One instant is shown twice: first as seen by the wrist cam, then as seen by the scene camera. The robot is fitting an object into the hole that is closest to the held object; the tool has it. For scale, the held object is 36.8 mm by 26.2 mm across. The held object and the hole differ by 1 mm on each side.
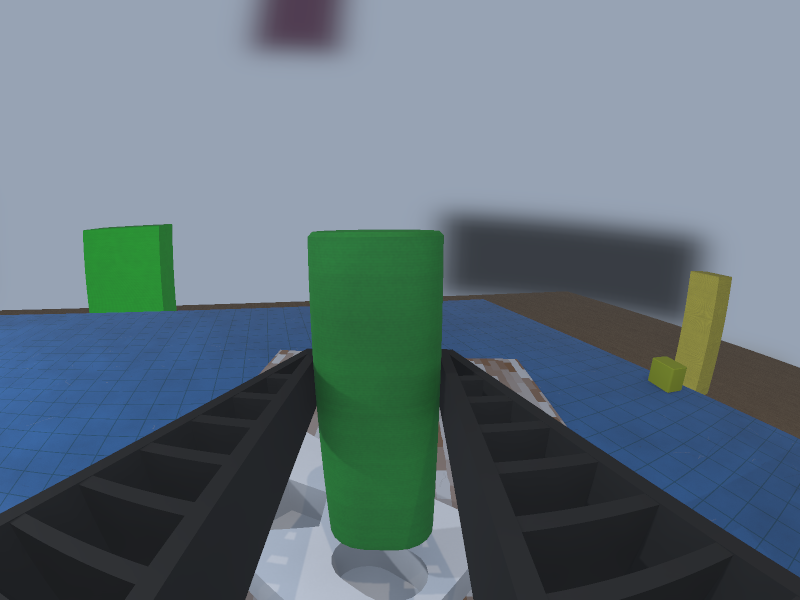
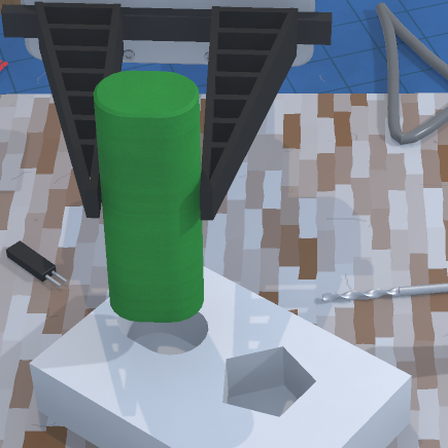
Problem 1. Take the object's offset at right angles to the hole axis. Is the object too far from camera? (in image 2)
No
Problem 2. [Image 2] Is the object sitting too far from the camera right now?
No
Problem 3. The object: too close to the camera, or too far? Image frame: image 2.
Too close
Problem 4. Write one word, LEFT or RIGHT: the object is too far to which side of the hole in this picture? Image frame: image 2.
LEFT
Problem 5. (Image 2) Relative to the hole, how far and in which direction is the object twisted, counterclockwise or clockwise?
It's twisted 37° counterclockwise.
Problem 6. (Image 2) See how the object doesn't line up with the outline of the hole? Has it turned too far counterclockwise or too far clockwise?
counterclockwise
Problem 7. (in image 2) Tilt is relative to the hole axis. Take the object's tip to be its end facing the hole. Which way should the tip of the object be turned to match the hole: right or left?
Right
